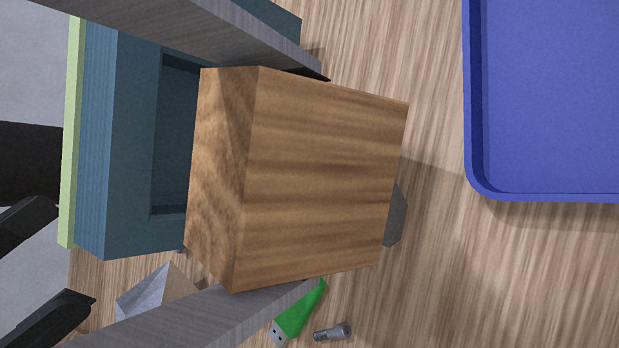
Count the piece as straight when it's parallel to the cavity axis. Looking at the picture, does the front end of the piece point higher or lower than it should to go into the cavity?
higher
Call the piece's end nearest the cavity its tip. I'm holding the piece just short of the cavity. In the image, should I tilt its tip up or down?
Down
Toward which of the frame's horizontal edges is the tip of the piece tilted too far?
Toward the top edge
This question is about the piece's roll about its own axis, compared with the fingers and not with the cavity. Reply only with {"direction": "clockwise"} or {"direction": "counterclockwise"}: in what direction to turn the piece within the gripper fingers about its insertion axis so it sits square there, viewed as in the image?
{"direction": "counterclockwise"}
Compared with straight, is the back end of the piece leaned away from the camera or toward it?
Toward the camera
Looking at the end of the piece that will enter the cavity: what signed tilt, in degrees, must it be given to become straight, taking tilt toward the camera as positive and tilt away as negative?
13°
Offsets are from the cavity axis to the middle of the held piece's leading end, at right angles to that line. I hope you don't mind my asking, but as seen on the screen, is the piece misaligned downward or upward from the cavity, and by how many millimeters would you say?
Downward, 6.3 mm
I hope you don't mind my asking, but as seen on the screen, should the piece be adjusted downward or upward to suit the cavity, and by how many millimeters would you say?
Upward, 6.3 mm
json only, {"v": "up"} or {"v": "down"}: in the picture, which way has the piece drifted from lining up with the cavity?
{"v": "down"}
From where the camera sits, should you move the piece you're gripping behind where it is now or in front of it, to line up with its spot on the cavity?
Behind
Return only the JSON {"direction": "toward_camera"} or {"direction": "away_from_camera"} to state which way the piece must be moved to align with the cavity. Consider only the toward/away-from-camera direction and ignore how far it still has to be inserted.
{"direction": "away_from_camera"}
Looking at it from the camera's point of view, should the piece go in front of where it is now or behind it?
behind
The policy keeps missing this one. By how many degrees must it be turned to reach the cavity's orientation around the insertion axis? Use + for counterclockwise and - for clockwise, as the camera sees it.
-2°
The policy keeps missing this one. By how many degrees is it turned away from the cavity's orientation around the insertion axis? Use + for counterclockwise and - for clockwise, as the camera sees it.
2°
